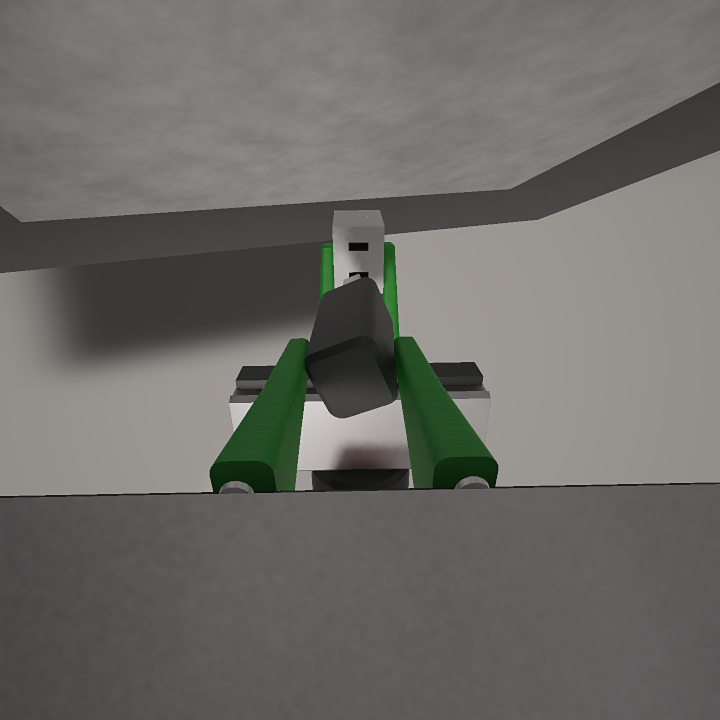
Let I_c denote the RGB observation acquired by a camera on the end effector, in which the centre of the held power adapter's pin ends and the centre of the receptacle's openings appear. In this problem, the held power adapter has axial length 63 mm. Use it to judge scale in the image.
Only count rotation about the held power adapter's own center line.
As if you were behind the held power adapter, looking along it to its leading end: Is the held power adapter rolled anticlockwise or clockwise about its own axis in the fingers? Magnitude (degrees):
Anticlockwise, 23°

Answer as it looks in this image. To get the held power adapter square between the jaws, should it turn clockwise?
Yes

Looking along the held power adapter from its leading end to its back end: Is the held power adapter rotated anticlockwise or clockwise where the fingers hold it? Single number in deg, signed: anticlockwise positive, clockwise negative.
-23

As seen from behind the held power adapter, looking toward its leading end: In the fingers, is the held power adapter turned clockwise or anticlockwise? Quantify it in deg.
Anticlockwise, 23°

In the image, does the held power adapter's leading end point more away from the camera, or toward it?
Away
